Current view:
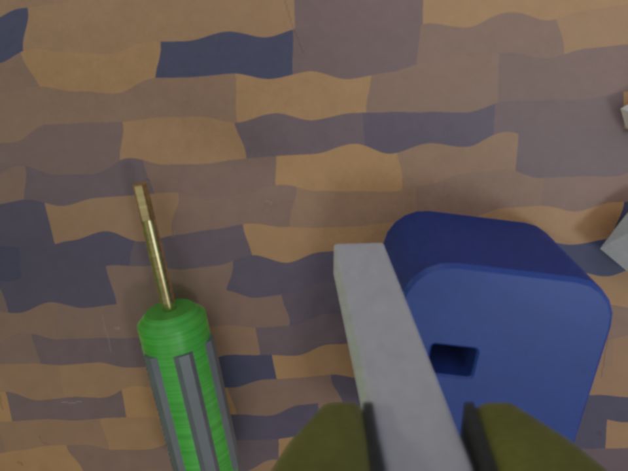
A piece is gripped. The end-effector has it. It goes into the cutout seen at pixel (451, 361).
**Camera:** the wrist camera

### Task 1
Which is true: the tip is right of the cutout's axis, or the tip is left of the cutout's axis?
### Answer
Left

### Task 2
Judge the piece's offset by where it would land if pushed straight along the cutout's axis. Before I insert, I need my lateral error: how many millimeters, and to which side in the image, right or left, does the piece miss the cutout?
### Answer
13.9 mm, left

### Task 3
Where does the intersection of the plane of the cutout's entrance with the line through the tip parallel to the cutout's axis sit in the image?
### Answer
(356, 246)

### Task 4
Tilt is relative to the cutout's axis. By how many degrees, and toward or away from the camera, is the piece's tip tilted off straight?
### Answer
5 degrees, toward the camera.

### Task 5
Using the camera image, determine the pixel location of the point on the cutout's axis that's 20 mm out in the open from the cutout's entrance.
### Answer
(470, 410)

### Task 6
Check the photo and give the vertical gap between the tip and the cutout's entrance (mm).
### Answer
8.2 mm

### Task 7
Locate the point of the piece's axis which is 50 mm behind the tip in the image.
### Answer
(404, 413)

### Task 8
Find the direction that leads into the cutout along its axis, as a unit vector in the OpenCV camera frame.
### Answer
[0.01, -0.34, 0.94]

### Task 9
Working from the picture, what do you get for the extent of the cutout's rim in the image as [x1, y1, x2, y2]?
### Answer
[426, 344, 477, 378]

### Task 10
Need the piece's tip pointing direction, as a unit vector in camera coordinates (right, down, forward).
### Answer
[-0.07, -0.41, 0.91]

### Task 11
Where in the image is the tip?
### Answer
(358, 259)

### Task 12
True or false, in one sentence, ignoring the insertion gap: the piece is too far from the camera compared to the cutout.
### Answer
False, it is not too far from the camera.

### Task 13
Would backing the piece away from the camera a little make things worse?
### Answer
No

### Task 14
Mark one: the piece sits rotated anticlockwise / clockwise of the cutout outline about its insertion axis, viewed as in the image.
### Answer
anticlockwise

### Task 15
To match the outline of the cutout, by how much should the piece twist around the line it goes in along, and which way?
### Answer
Clockwise, 7°.

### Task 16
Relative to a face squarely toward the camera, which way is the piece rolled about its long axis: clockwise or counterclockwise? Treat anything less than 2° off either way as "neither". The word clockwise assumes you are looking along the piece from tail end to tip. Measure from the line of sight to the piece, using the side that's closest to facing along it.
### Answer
Clockwise
